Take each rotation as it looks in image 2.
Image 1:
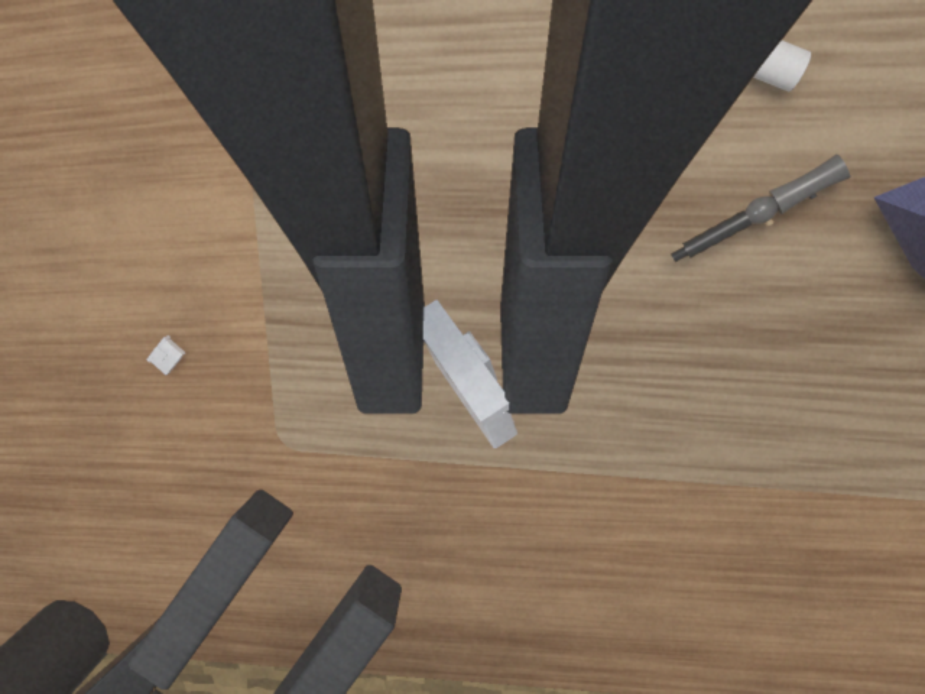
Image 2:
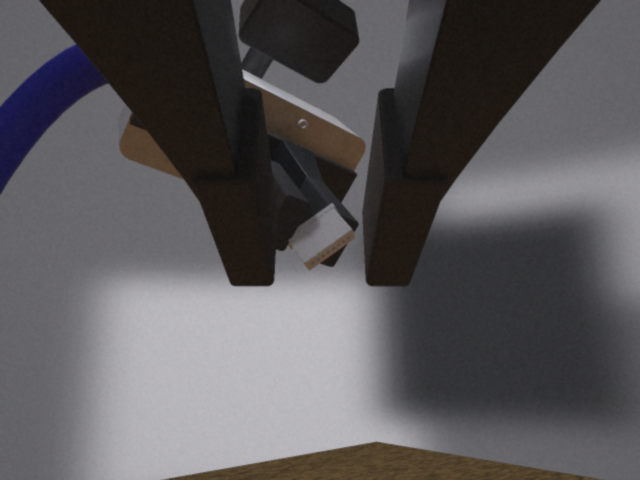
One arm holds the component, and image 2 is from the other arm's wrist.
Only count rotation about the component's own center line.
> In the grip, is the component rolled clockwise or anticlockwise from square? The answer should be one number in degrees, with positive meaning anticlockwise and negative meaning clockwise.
-32
